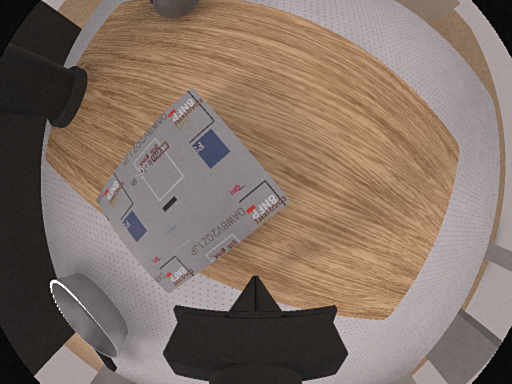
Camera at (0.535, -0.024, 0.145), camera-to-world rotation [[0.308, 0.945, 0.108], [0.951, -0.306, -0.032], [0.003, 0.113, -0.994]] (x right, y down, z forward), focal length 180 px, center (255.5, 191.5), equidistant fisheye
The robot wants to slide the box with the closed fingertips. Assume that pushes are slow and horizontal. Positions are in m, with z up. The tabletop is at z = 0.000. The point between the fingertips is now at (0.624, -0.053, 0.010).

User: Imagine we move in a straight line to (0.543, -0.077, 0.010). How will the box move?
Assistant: It slides, and turns counterclockwise by about 5° (seen from above).
